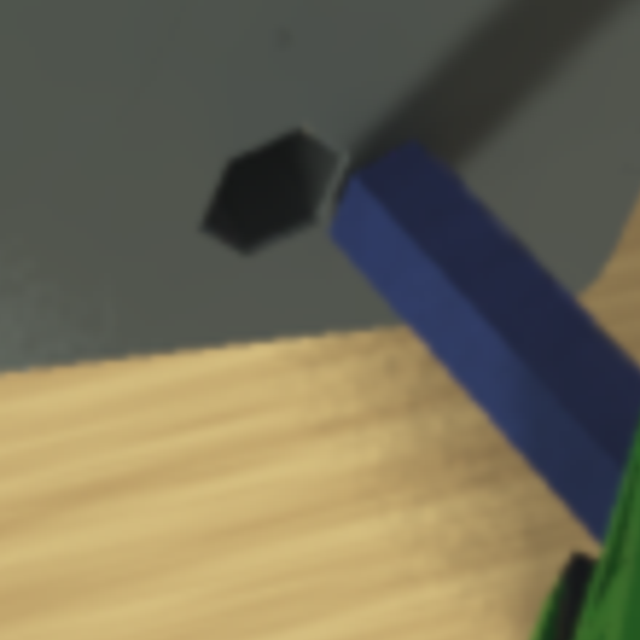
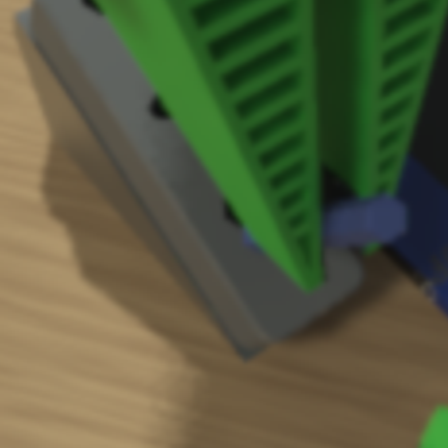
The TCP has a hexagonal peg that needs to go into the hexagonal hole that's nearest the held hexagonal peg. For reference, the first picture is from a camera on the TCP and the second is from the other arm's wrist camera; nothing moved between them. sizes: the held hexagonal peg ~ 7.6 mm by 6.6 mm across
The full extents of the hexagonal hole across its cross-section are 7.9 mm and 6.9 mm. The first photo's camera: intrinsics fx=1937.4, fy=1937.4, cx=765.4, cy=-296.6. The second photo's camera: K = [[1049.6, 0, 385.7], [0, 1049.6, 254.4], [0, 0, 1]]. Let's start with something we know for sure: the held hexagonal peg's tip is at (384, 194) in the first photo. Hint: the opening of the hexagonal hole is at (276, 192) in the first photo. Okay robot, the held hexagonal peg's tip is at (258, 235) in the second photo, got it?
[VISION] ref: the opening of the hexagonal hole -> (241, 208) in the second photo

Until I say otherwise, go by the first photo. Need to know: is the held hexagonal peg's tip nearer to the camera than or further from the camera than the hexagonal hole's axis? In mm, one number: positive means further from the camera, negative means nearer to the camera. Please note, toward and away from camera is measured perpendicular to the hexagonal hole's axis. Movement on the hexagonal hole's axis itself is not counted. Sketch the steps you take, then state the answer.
The first photo: leading end at (384, 194), hexagonal hole at (276, 192)
The second photo: leading end at (258, 235), hexagonal hole at (241, 208)
Let g be the gap along the axis, d the offset away from the first photo's camera, and s the offset to the right in the first photo
s ≈ 4.5 mm
In the first photo it looks 3.5 mm out along the axis: 0.76 g + 0.66 d - 0.02 s = 3.5
In the second photo it looks -0.6 mm out along the axis: 0.29 g - 0.73 d + 0.61 s = -0.6
Solving: g = 0.6 mm, d = 4.8 mm
=> 4.8

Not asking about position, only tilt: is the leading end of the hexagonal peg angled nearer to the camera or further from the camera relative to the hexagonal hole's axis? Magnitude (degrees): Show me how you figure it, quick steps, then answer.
If it were straight, the hexagonal peg would be seen about 51° from end-on
It's seen about 57° from end-on
Its tail end leans 57 - 51 = 6° further from the camera, so its leading end points nearer to the camera
=> nearer, 6°

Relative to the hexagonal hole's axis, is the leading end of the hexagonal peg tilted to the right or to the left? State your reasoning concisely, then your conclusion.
Leading end at (384, 194)
20 mm back along its center line: (614, 445)
If it were straight, that would be at (572, 457)
The difference has a component of 42.1 px to the right
At about 21.48 px/mm, that's 42.1 / 21.48 = 2.0 mm
Its tail end leans asin(2.0 / 20) = 6° that way, so its leading end points to the left
=> left

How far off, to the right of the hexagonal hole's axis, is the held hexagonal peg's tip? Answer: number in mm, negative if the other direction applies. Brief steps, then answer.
Leading end at (384, 194), hexagonal hole at (276, 192)
Gap along the axis ≈ 0.6 mm
Pushed straight in, it lands at (379, 187)
Its miss has a component of 88.1 px to the right
Scale that way ≈ 19.5 px/mm
Offset = 88.1 / 19.5 = 4.5 mm
=> 4.5

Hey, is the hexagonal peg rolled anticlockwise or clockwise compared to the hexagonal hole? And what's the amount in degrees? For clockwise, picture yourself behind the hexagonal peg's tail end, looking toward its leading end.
clockwise, 1°

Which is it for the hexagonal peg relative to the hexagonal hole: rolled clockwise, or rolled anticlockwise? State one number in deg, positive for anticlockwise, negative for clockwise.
-1

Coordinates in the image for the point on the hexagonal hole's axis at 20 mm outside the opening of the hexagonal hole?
(457, 467)

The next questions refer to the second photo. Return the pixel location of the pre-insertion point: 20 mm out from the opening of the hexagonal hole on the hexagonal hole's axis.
(265, 189)

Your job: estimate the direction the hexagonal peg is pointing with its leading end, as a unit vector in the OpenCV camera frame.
[-0.43, 0.03, 0.90]

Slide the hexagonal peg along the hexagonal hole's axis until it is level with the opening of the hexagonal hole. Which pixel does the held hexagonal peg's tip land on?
(258, 235)

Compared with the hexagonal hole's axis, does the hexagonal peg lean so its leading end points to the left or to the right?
left

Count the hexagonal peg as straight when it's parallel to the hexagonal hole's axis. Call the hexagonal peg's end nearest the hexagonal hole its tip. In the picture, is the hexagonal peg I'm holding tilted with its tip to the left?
Yes
